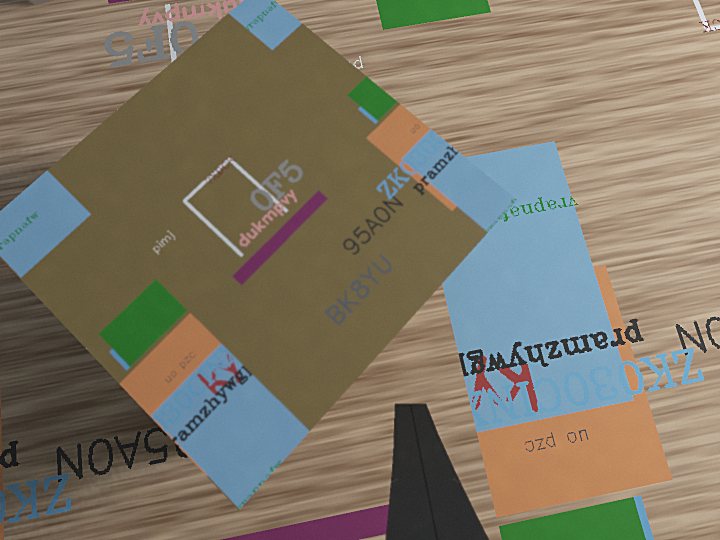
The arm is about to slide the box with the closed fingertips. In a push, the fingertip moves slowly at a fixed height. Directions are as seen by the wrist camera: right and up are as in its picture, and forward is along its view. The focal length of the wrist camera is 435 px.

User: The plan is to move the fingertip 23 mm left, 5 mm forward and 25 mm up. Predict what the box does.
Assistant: It slides along with almost no turn.

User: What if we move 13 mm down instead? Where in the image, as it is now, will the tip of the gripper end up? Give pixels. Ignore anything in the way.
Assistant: (409, 459)
